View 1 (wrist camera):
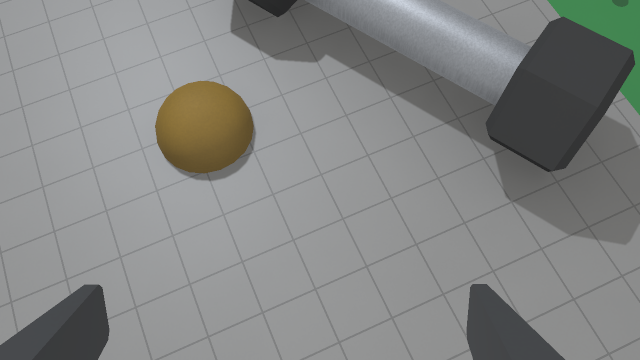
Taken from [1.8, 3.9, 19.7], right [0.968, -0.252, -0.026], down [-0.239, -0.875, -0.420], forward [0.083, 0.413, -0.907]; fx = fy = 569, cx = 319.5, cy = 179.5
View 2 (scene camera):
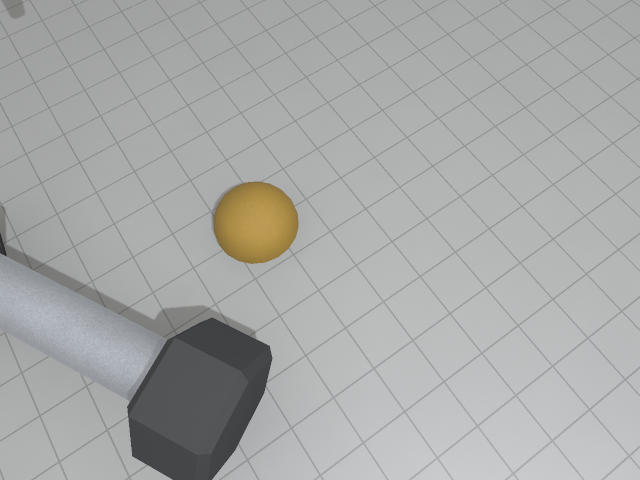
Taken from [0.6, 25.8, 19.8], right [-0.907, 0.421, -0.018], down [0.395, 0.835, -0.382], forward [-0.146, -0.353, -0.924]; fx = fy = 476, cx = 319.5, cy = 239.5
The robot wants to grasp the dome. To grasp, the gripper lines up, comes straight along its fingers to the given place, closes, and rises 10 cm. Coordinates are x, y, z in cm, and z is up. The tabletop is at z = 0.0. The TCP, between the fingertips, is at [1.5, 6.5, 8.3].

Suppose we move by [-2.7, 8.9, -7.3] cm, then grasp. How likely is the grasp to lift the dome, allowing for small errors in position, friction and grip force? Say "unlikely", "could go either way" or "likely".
unlikely
